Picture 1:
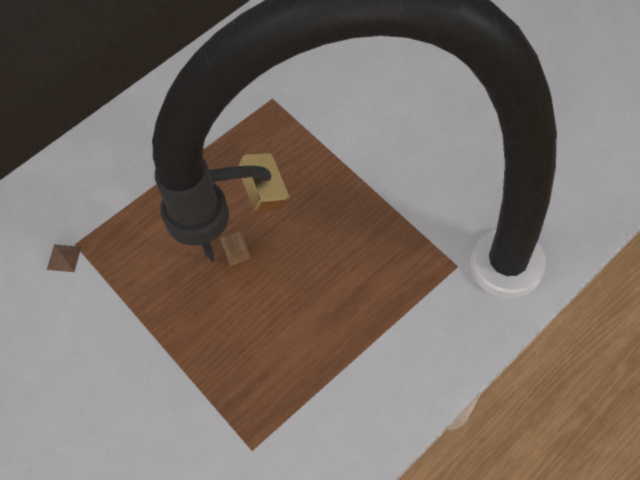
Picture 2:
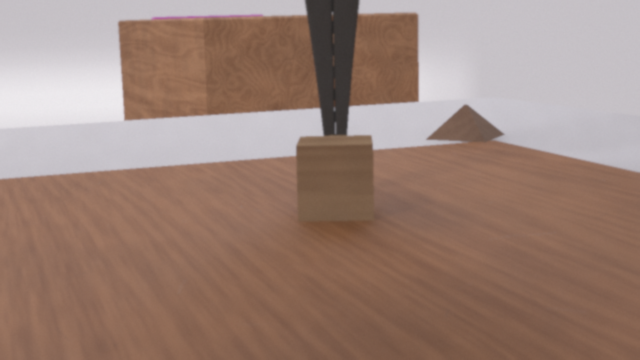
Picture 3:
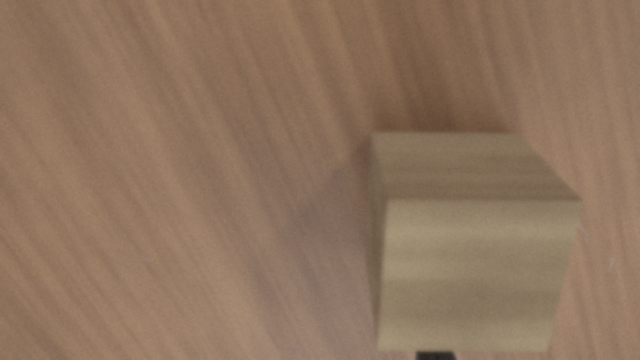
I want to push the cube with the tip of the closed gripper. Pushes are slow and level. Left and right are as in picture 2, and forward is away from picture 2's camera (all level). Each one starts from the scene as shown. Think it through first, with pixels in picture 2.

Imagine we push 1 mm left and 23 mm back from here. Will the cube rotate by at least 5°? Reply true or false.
Center of mass: (335, 176)
Path: (336, 179) to (335, 190)
Looking along the push, its line passes 1 mm right of the center of mass.
That leaves almost no lever to turn it.
Answer: false

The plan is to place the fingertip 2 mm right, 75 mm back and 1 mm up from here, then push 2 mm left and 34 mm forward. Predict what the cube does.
Center of mass: (335, 176)
Path: (345, 215) to (338, 195)
The line of the push goes through the center of mass.
That leaves almost no lever to turn it.
Answer: It slides along with almost no turn.
